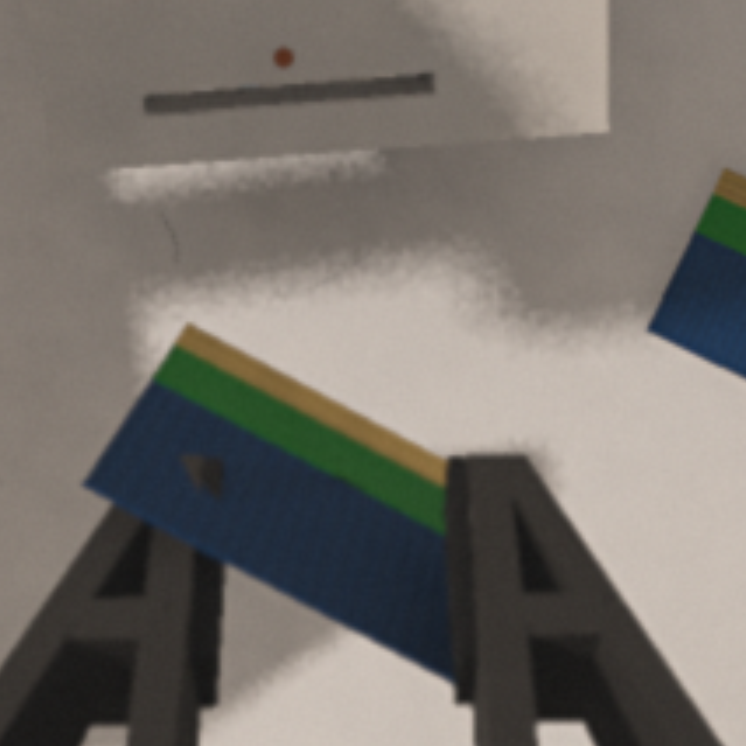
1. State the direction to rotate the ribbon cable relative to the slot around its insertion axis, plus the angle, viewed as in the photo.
counterclockwise, 31°
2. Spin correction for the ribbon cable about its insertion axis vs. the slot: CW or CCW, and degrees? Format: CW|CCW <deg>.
CCW 31
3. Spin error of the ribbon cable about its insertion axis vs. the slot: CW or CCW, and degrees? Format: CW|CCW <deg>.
CW 31
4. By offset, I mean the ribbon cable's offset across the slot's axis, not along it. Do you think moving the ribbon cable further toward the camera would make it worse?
No
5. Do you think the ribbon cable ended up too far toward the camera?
No
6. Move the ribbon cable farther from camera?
No
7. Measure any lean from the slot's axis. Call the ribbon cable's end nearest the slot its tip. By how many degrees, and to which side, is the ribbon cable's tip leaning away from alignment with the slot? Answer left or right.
10 degrees, right
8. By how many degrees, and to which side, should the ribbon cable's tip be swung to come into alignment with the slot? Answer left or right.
10 degrees, left
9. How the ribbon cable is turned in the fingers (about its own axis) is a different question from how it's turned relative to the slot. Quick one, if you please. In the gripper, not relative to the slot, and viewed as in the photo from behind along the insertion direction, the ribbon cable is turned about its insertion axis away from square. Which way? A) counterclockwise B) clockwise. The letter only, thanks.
B
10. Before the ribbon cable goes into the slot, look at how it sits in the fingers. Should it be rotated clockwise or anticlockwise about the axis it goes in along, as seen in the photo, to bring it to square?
It should be rotated anticlockwise.
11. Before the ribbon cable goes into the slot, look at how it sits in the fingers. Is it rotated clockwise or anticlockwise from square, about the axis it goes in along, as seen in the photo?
It's rotated clockwise from square.
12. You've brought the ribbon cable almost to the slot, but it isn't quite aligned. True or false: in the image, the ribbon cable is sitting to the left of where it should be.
False
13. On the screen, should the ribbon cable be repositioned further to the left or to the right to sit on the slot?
It should be repositioned further to the left.
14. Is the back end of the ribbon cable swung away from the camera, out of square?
No
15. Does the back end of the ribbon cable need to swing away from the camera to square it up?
Yes
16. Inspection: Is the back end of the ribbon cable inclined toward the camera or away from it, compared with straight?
The back end is inclined 9° toward the camera.
